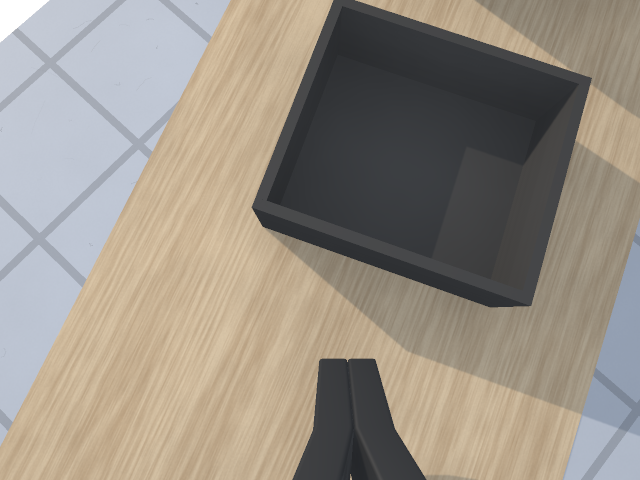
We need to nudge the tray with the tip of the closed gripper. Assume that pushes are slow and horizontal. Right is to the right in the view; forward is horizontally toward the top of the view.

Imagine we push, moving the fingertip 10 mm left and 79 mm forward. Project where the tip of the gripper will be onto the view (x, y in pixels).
(316, 162)

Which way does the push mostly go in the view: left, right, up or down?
up

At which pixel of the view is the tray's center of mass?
(413, 161)

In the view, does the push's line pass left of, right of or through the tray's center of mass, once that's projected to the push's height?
Left of it

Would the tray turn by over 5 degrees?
Yes.

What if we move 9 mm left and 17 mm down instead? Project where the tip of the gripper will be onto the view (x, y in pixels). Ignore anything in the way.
(318, 377)
